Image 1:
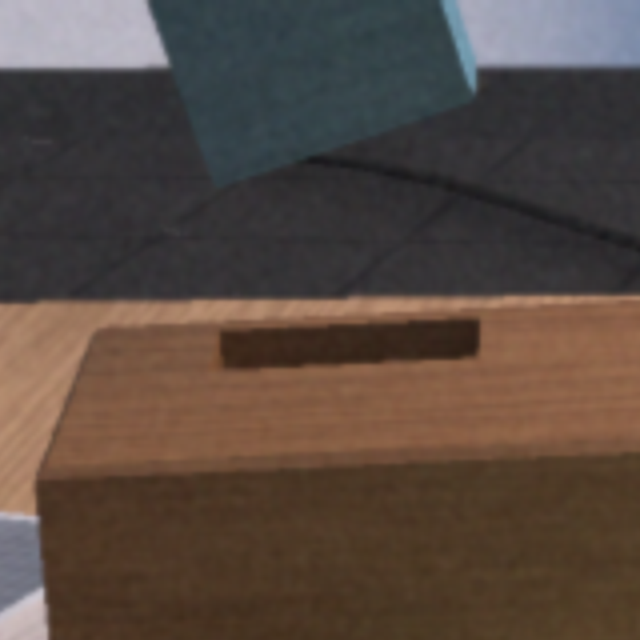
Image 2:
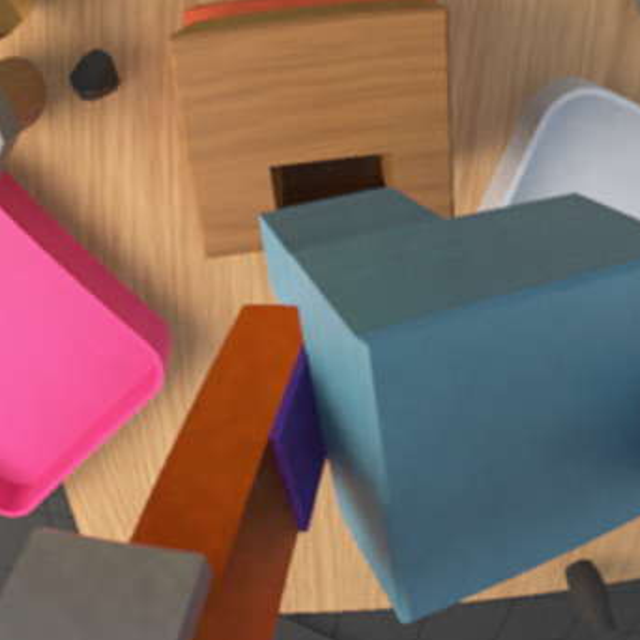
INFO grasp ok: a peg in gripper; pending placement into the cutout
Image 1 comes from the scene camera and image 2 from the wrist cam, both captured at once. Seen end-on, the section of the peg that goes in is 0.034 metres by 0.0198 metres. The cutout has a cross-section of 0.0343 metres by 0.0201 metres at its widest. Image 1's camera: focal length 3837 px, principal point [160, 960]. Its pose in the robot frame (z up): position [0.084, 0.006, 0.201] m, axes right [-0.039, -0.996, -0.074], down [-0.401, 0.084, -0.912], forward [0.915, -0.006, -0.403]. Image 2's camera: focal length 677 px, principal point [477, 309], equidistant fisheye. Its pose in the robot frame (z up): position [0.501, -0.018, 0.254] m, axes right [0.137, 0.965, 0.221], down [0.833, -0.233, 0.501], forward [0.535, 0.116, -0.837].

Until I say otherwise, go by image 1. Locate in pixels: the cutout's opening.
[346, 344]
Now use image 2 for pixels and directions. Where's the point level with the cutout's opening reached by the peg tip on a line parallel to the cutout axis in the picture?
[328, 197]
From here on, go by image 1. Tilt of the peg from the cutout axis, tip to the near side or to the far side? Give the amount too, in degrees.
Far side, 3.7°
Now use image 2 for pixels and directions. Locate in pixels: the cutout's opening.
[333, 192]
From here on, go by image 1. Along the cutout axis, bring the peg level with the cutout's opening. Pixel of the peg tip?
[358, 340]
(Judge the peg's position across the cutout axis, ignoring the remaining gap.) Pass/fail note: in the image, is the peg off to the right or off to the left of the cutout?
Off to the right
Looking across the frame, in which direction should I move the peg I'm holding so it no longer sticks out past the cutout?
To the left.
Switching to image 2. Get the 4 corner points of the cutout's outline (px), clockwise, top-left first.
[269, 166], [391, 152], [395, 217], [278, 231]
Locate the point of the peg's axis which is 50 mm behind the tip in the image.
[411, 316]
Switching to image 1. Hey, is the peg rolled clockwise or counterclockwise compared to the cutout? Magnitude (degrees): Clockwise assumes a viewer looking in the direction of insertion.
Clockwise, 0.3°
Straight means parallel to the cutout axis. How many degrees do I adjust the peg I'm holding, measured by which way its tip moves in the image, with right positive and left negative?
-16.1°
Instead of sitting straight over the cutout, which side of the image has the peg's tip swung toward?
Right
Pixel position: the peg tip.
[346, 122]
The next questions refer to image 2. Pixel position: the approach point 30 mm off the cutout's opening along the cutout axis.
[337, 234]
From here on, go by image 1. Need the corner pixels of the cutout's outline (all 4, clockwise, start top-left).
[219, 330], [480, 317], [478, 358], [207, 371]
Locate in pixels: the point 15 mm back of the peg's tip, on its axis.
[307, 10]
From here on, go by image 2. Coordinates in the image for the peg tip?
[331, 237]
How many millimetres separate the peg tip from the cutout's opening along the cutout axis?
28.3 mm
